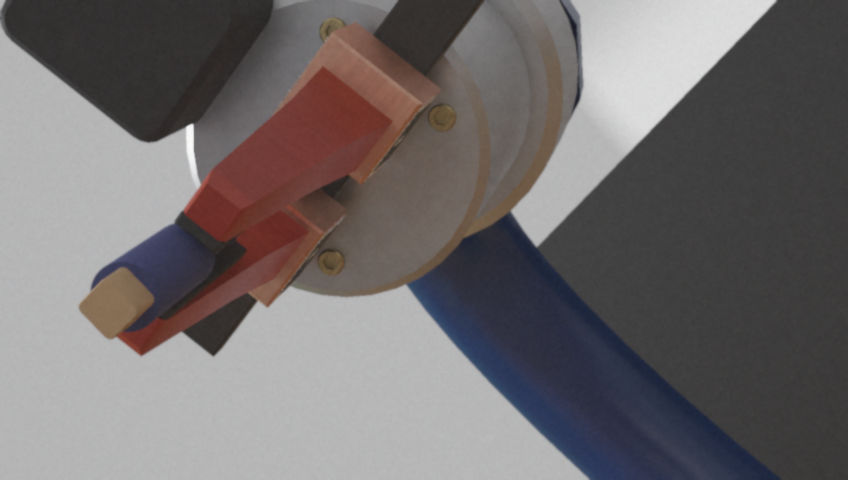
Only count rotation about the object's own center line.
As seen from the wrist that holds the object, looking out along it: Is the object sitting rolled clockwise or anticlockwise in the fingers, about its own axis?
Anticlockwise
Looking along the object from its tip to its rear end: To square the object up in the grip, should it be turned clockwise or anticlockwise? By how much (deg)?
Anticlockwise, 9 deg
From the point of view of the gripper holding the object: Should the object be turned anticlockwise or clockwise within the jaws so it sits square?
Clockwise
